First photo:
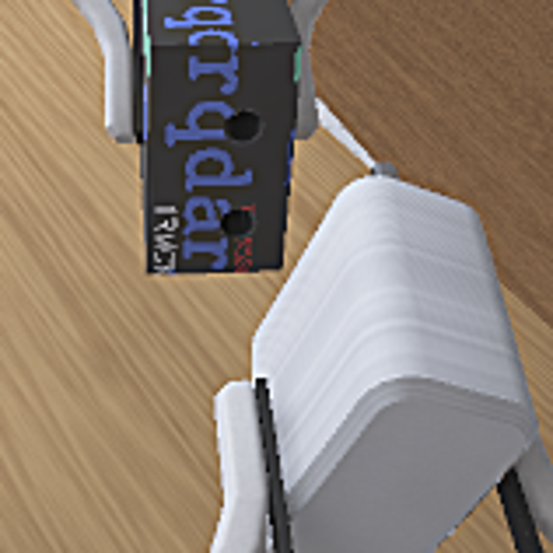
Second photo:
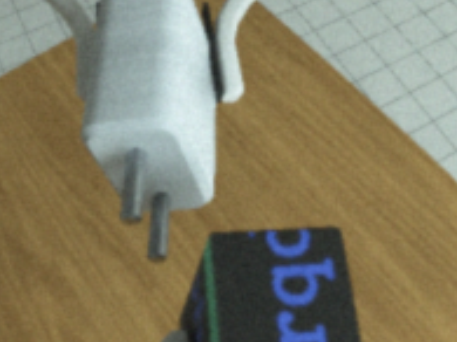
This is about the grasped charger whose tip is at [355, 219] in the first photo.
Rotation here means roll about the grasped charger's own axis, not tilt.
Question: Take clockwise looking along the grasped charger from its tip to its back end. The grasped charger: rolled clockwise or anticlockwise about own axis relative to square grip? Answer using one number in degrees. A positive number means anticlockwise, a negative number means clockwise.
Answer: 21

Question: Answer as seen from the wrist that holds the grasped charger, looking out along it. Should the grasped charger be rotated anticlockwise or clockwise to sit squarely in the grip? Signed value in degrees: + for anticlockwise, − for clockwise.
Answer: 21
